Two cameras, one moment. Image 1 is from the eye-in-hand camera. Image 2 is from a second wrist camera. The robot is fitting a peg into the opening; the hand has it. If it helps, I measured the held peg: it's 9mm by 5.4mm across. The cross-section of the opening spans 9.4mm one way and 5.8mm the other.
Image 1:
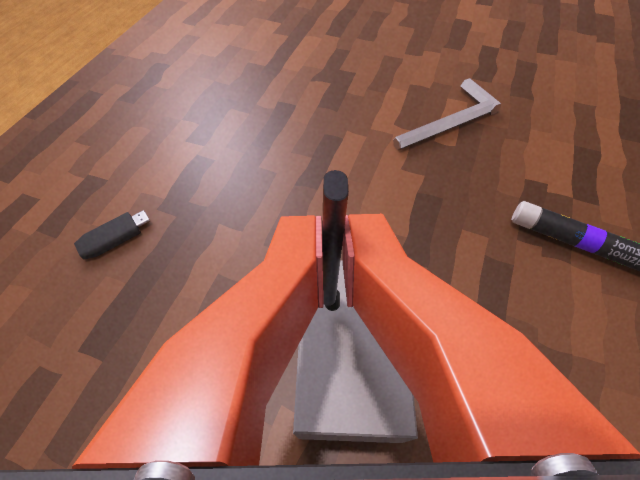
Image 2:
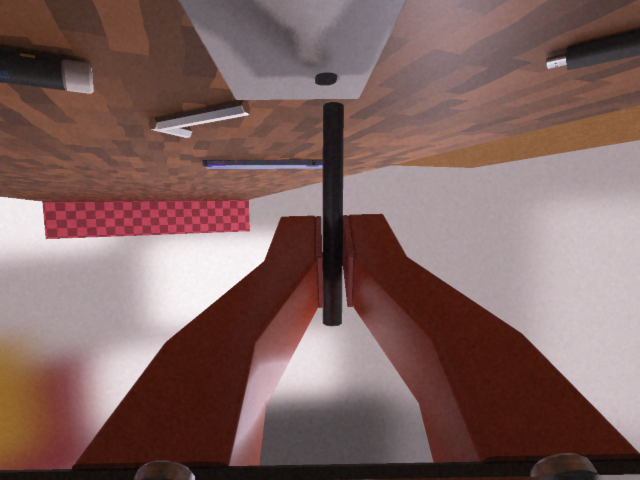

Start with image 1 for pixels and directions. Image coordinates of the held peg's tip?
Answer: (328, 294)
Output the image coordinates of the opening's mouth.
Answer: (332, 299)
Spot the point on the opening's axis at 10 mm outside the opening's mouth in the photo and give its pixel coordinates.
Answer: (332, 287)
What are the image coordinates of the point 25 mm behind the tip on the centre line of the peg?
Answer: (330, 259)
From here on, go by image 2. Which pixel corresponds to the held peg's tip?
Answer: (333, 106)
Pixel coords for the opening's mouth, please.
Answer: (325, 79)
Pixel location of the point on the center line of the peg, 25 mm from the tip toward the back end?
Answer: (332, 202)
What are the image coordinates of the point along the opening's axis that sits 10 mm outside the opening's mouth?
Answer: (326, 118)
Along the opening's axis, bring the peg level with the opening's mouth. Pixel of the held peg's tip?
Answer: (332, 77)
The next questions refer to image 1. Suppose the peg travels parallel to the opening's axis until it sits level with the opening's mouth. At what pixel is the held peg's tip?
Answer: (327, 302)
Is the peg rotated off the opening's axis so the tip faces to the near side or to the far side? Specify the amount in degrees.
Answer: 1 degree to the near side
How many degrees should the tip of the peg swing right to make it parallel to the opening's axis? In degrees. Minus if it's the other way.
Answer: 1
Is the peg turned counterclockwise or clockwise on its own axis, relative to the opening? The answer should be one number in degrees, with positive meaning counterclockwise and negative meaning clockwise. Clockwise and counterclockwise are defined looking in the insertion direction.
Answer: 3
